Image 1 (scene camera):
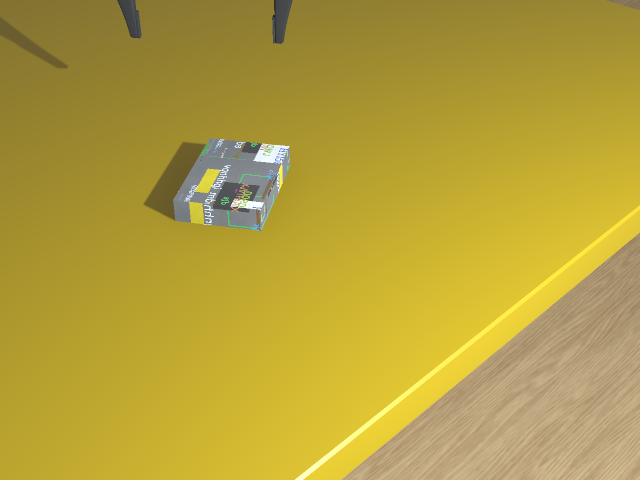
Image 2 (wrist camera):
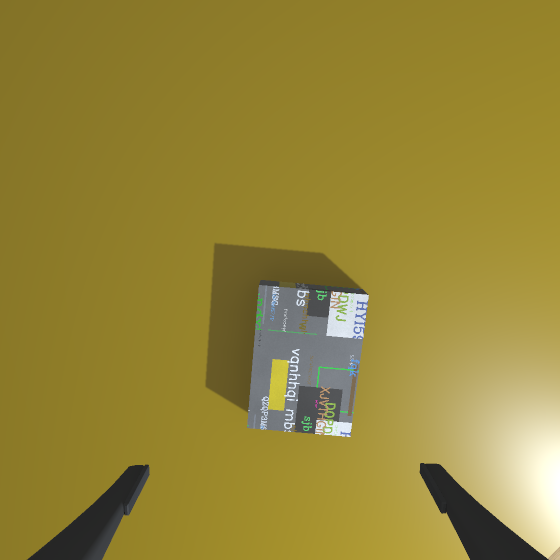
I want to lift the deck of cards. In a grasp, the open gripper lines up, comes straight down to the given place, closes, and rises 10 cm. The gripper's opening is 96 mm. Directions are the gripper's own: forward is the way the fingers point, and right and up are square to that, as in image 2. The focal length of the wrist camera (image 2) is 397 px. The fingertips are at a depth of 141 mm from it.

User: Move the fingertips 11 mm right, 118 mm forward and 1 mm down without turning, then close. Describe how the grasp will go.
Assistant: It's held firmly, and lifts cleanly.

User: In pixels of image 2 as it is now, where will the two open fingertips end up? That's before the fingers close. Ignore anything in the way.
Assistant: (227, 354) and (374, 353)
